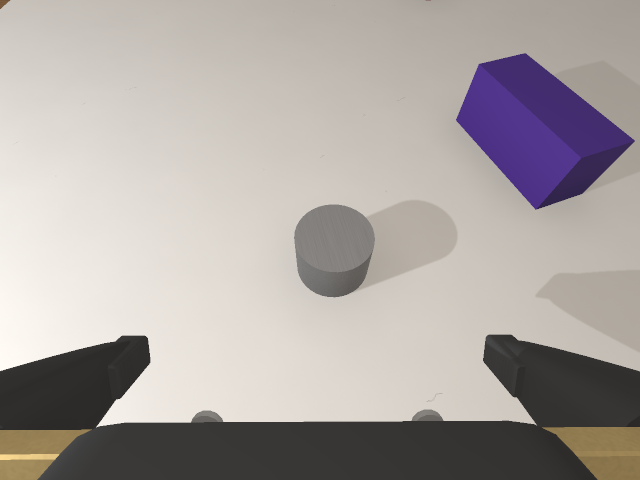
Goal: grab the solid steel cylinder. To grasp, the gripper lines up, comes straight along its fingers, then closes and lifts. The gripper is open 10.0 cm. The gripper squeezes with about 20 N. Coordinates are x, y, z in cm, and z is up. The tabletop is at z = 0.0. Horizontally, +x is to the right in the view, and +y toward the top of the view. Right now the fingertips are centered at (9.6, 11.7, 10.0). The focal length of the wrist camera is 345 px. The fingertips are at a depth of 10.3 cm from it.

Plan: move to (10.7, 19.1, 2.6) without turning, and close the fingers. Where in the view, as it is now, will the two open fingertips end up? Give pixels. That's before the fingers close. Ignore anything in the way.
(252, 256) and (420, 256)

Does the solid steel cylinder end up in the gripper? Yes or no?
Yes
